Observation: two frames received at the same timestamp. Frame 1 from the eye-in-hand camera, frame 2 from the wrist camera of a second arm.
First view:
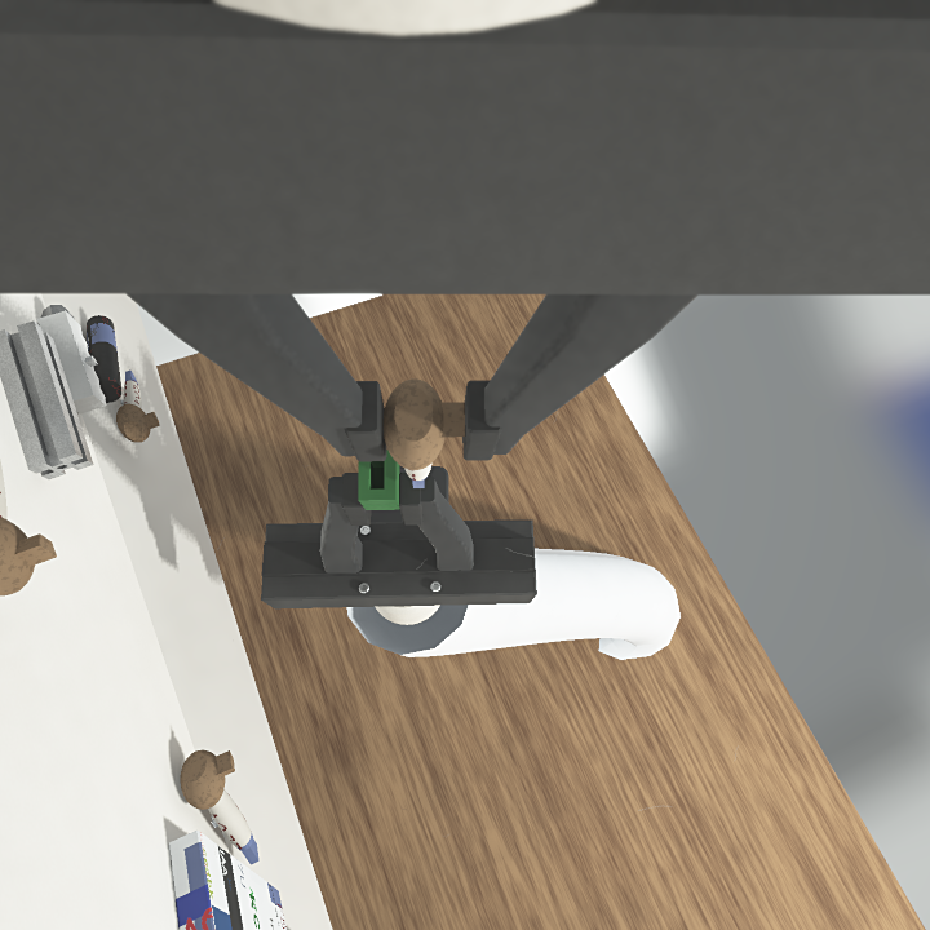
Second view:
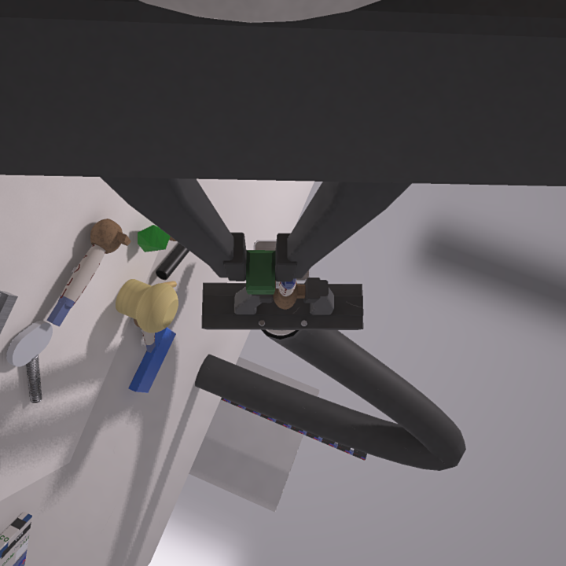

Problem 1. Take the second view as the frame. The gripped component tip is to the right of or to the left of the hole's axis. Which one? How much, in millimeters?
13.0 mm right

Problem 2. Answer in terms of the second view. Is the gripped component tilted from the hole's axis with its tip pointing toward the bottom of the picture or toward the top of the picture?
Up

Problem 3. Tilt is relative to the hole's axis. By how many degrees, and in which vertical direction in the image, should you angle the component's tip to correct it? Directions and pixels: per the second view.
2° down

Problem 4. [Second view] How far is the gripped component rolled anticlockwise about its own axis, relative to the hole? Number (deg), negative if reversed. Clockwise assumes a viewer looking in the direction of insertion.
0
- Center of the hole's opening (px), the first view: [377, 474]
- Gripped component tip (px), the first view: [418, 475]
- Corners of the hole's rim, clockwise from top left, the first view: [370, 460], [384, 460], [384, 488], [370, 488]
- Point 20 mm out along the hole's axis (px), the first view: [371, 461]
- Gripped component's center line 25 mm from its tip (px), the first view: [417, 455]
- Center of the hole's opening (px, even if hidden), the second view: [261, 276]
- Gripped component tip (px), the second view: [289, 275]
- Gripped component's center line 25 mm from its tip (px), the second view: [287, 283]
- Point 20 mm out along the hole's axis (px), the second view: [261, 281]
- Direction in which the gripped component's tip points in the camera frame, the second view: [0.03, -0.14, -0.99]
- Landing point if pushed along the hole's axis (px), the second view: [289, 275]
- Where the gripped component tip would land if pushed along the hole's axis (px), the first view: [418, 476]

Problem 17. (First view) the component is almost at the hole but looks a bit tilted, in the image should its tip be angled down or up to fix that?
its tip should be angled up.
